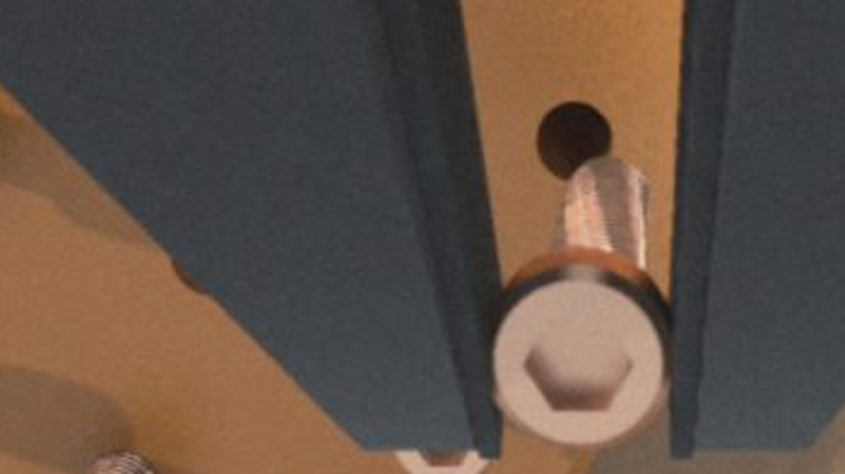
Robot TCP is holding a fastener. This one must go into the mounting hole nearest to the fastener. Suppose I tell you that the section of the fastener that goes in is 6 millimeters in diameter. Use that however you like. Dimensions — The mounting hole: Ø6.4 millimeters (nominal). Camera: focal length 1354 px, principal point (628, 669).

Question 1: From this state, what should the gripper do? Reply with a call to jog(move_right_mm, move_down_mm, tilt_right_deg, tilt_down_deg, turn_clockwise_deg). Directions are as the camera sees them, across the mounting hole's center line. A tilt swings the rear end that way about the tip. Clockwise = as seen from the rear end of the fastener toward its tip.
jog(-2.6, 0.3, 3, 1, 0)
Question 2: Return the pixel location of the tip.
(607, 199)
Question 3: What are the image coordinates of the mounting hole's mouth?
(574, 142)
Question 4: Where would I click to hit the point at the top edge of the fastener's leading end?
(607, 155)
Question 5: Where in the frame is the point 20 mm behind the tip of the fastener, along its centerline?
(593, 280)
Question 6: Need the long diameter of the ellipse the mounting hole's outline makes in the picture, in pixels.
81 px
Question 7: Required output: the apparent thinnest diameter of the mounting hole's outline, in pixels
77 px
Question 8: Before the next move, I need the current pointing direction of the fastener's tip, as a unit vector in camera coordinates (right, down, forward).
[0.03, -0.53, 0.85]
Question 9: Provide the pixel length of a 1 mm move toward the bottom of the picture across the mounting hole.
12.8
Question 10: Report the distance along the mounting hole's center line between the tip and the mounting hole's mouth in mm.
Hard to tell when looking along the axis: roughly 15 to 28 mm. A side view would settle it.
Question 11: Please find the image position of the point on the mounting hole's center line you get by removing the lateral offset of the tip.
(569, 203)
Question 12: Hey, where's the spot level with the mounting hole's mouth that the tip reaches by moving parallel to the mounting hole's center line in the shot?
(606, 138)
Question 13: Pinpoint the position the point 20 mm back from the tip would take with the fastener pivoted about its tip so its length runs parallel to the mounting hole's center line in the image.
(608, 286)
